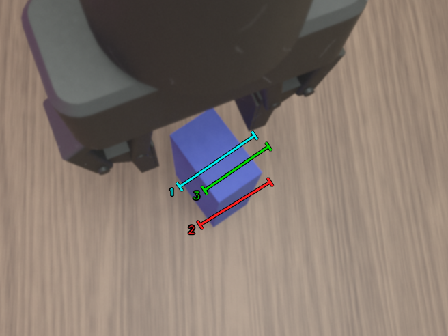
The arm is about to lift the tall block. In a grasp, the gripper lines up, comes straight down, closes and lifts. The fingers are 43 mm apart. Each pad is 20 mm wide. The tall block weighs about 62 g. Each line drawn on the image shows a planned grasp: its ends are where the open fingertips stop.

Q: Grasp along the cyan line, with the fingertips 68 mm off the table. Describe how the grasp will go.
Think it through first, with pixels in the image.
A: Open fingertips: (179, 186) and (254, 135)
Way in: clear.
The fingers overlap it by 4 mm from their tips.
Width at the pads: 23 mm
Once gripped, the pads press on it head-on.
Weight: about 62 g
Center of mass: (213, 173), 3 mm horizontally from the middle of where it's gripped
The pads can hold that.
Answer: It's held firmly, and lifts cleanly.
